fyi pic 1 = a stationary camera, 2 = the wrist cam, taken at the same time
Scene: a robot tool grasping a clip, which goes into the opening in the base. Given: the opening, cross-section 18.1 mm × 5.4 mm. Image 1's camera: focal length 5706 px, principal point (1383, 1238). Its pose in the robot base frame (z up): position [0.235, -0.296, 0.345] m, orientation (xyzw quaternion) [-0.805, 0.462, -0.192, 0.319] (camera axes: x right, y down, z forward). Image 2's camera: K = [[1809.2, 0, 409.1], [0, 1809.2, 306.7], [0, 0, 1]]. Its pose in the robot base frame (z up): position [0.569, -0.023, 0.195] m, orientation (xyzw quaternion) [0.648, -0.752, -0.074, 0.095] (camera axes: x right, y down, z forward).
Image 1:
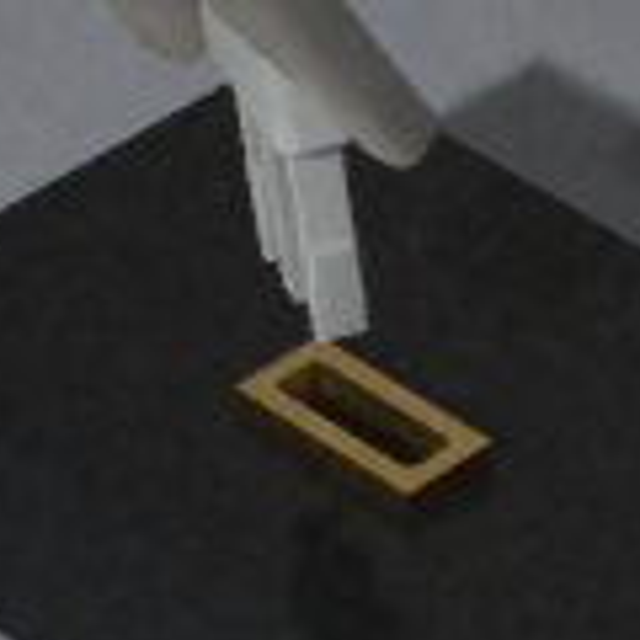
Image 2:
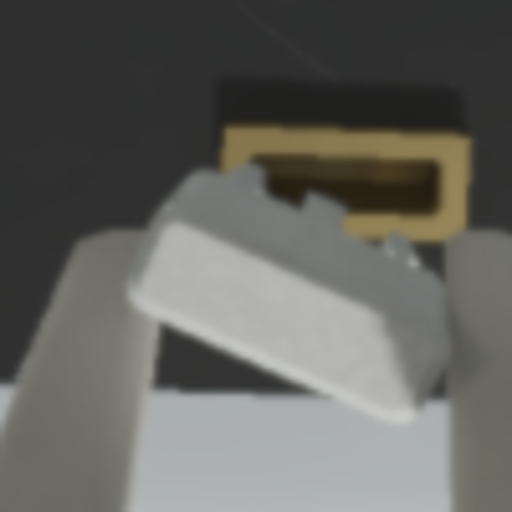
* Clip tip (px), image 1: (315, 290)
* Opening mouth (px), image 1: (362, 413)
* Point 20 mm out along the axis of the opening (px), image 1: (335, 228)
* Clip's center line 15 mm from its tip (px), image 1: (291, 142)
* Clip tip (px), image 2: (317, 223)
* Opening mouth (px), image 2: (345, 185)
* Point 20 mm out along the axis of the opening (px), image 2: (348, 226)
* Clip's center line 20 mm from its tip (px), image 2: (304, 266)
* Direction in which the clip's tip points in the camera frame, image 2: [0.00, -0.21, 0.98]
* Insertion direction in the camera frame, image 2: [-0.05, -0.23, 0.97]
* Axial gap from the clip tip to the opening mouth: 13 mm
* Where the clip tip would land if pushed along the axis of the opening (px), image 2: (317, 197)
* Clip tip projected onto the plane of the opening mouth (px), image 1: (332, 408)
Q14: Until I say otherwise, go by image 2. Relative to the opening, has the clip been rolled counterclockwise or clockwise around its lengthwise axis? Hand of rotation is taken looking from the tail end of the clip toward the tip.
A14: Clockwise
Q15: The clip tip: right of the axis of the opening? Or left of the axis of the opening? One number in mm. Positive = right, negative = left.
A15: -3
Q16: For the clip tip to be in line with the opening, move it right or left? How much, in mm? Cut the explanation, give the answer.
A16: 3 mm right
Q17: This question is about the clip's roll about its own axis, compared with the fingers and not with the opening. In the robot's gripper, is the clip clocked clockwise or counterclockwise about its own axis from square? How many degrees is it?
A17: 25° clockwise
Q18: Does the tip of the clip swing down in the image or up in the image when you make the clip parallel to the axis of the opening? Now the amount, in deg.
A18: 2° up
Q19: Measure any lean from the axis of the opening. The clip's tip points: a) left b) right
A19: b
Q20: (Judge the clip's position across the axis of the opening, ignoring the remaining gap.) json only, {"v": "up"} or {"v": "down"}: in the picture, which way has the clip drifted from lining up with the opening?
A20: {"v": "down"}
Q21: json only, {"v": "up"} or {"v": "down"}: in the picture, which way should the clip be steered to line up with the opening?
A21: {"v": "up"}
